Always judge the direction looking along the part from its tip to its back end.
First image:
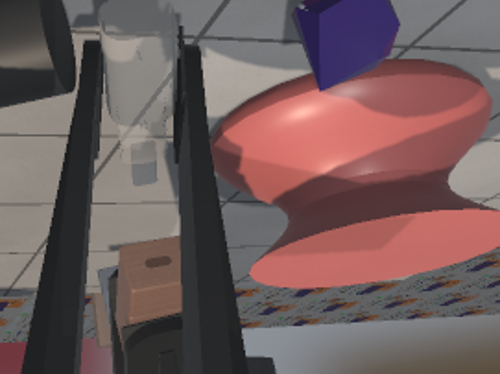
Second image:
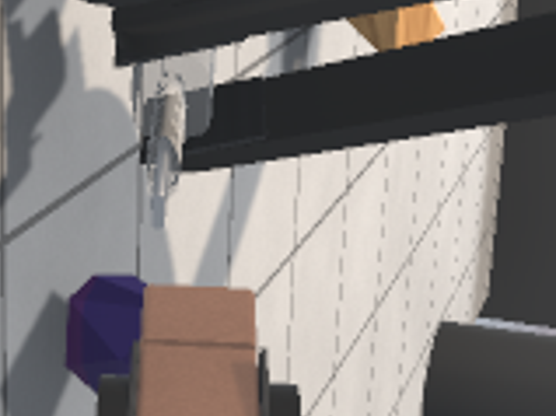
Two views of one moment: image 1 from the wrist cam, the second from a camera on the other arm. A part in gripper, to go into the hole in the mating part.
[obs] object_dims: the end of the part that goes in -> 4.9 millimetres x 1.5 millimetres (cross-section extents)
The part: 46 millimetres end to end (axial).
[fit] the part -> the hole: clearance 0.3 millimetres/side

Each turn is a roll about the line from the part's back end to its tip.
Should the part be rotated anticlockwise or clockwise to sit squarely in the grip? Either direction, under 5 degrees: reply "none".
Anticlockwise
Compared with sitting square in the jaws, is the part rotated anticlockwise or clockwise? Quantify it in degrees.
13 degrees clockwise
